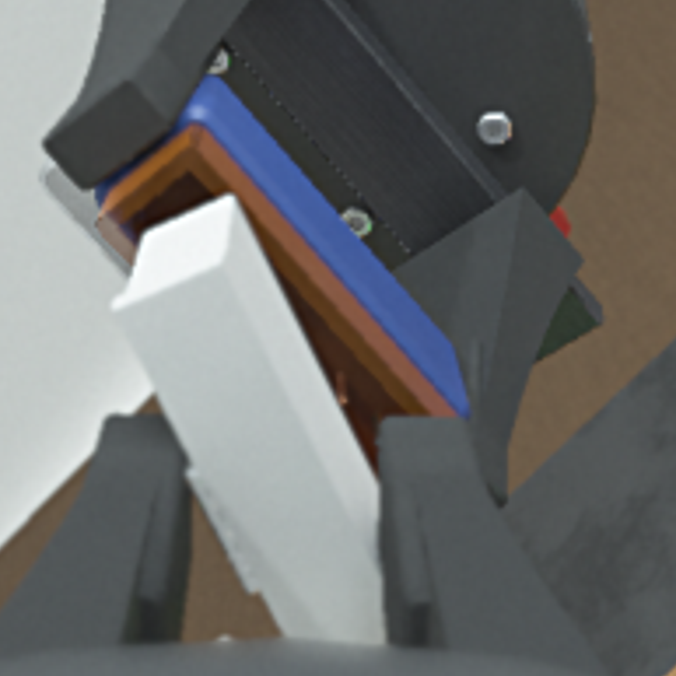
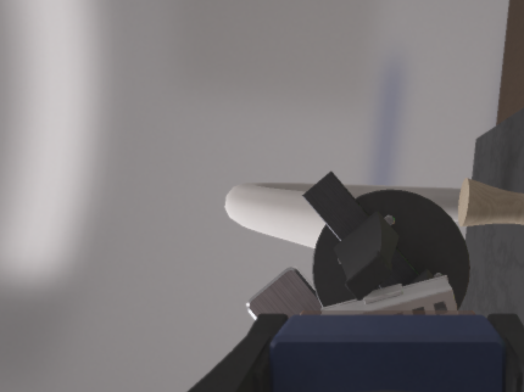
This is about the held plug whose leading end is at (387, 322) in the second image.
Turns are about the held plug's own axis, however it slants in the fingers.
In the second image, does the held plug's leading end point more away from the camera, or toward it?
Toward
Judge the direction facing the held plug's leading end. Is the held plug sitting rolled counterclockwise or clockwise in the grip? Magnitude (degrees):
Clockwise, 25.7 degrees
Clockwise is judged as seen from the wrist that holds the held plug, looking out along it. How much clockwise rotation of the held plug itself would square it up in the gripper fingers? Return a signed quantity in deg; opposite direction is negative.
25.7
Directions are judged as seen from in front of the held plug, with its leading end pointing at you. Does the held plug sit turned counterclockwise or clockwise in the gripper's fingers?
Clockwise
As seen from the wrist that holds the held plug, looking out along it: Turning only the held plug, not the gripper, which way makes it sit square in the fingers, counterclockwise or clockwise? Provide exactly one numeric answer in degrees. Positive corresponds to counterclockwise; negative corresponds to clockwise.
-25.7
